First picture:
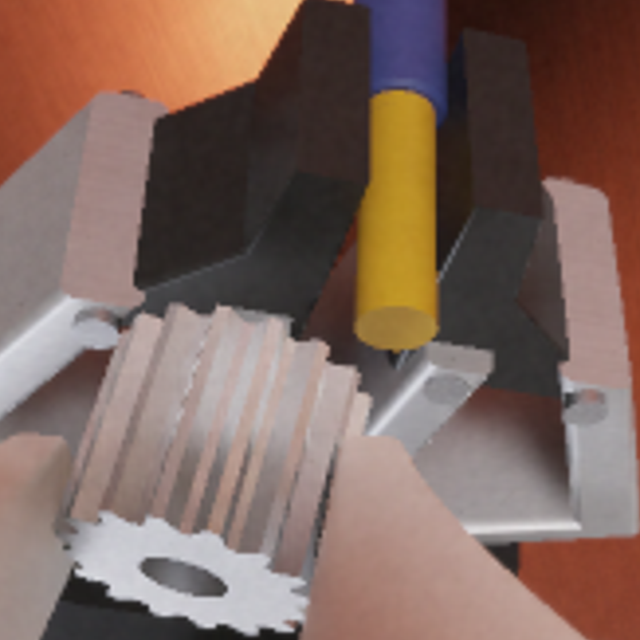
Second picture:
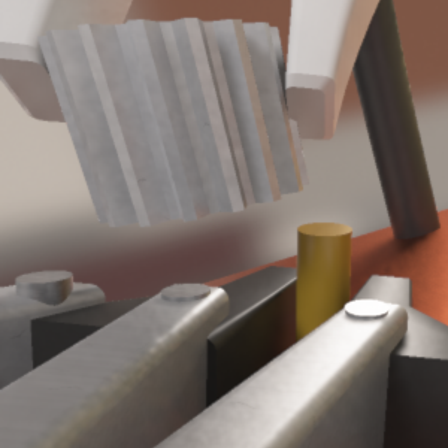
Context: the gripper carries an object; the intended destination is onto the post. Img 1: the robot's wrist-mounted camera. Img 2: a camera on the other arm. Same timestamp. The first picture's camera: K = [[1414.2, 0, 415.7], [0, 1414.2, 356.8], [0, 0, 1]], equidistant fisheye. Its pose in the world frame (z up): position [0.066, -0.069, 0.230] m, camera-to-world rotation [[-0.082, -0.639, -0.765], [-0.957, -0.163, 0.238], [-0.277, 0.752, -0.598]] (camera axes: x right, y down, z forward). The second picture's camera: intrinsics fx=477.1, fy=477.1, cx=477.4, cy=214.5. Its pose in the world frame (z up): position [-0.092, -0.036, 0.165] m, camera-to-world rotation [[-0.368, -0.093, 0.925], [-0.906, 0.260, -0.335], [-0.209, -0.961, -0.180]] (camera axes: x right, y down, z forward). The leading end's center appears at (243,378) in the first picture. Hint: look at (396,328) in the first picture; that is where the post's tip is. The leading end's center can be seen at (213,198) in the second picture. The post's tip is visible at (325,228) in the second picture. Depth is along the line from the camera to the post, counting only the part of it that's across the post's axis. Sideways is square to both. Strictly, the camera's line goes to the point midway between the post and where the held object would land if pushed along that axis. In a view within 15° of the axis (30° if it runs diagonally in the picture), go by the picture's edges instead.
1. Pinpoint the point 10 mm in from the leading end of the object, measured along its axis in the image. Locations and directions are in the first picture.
(212,481)
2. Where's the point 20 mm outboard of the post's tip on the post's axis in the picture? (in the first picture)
(394,542)
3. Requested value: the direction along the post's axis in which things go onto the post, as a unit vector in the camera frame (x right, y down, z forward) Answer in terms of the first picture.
[0.00, -0.85, 0.52]
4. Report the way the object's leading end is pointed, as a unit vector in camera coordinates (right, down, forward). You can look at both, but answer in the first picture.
[0.20, -0.84, 0.51]
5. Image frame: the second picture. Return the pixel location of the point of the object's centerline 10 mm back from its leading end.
(191,115)
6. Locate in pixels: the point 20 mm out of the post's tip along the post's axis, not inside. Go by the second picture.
(328,75)
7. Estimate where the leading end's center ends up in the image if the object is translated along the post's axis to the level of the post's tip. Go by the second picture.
(214,230)
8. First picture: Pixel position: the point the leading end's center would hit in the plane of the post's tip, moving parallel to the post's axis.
(246,338)
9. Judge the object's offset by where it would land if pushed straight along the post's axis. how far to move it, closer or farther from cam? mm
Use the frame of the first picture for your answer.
closer, 2.6 mm
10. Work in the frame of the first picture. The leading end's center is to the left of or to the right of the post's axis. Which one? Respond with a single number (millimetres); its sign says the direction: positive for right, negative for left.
-12.9
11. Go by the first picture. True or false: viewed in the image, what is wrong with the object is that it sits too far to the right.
False
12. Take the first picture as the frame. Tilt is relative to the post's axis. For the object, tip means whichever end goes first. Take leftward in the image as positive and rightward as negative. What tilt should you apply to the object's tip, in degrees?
12°
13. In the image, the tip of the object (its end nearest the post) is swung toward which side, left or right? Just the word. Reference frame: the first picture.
right
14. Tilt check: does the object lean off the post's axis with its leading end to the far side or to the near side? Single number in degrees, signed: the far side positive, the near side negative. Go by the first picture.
-1
